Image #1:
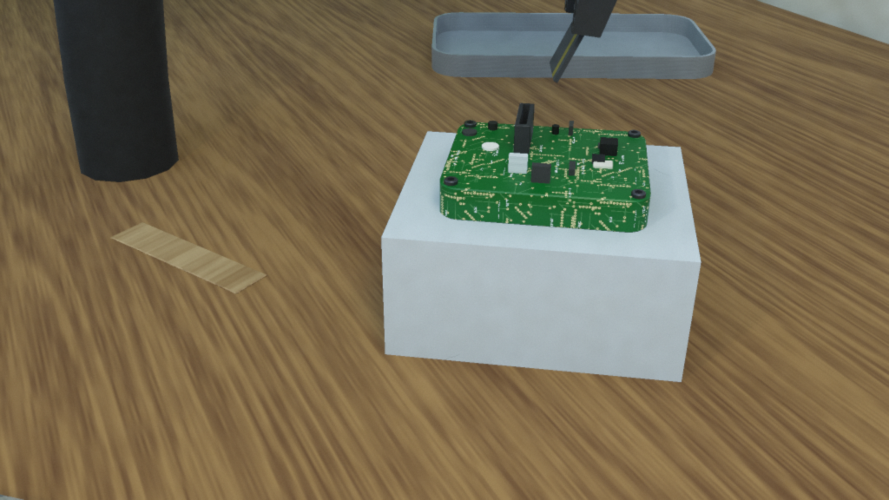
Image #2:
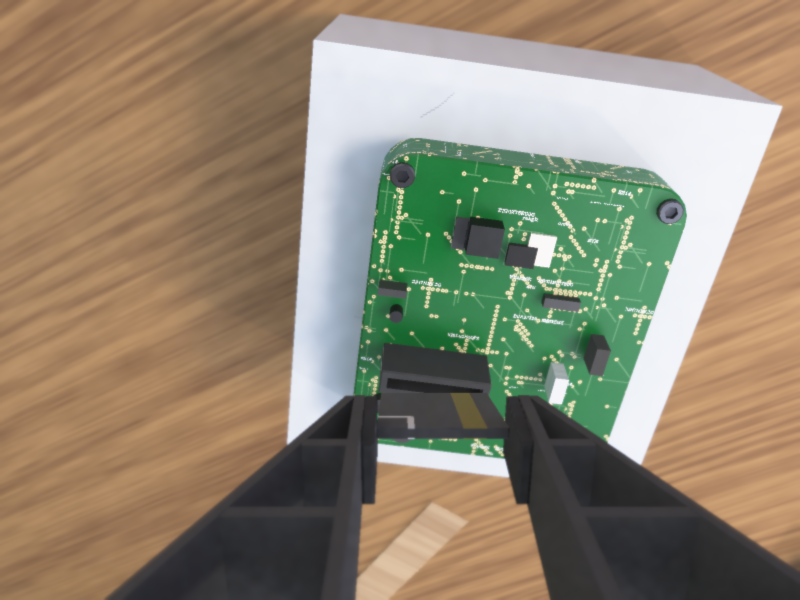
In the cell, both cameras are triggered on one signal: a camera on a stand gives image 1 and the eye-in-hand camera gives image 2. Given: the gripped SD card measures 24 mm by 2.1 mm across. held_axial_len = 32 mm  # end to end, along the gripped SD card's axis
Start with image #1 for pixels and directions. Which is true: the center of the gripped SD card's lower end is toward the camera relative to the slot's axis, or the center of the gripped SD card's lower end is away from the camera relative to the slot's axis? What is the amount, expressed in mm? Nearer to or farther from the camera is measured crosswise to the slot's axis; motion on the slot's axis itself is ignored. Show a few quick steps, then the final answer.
Image #1: leading end at (553, 72), slot at (524, 114)
Image #2: leading end at (434, 397), slot at (434, 388)
Let g be the gap along the axis, d the offset away from image #1's camera, and s the offset to the right in image #1
s ≈ 11.9 mm
In image #1 it looks 19.2 mm out along the axis: 0.93 g + 0.36 d - 0.01 s = 19.2
In image #2 it looks -0.2 mm across the axis (right is positive): -0.99 d + 0.13 s = -0.2
Solving: g = 20.1 mm, d = 1.8 mm
=> Away, 1.8 mm
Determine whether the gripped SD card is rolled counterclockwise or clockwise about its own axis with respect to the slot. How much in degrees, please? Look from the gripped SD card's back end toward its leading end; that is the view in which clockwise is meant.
Counterclockwise, 8°
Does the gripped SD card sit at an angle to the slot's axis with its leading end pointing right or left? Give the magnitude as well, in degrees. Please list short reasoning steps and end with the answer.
Leading end at (553, 72)
10 mm back along its center line: (563, 53)
If it were straight, that would be at (554, 51)
The difference has a component of 9.5 px right
At about 2.23 px/mm, that's 9.5 / 2.23 = 4.3 mm
Its back end leans asin(4.3 / 10) = 25° that way, so its leading end points left
=> Left, 25°
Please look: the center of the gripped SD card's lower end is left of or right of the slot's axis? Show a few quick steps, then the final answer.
Leading end at (553, 72), slot at (524, 114)
Gap along the axis ≈ 19.9 mm
Pushed straight in, it lands at (550, 113)
Its miss has a component of 25.5 px right
Scale that way ≈ 2.15 px/mm
Offset = 25.5 / 2.15 = 11.9 mm
=> Right
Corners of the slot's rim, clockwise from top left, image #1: (523, 104), (530, 104), (526, 124), (519, 123)
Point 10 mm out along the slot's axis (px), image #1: (525, 93)
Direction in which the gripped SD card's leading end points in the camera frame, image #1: [-0.43, 0.77, 0.48]
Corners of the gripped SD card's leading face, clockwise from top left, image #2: (381, 393), (486, 393), (486, 402), (381, 402)
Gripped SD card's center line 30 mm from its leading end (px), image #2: (442, 430)
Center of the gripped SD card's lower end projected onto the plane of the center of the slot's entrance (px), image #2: (432, 350)
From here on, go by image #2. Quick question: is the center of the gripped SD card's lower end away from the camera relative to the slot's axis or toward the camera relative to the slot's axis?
Toward
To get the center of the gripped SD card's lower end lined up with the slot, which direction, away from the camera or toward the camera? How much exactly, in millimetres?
Away, 12.0 mm
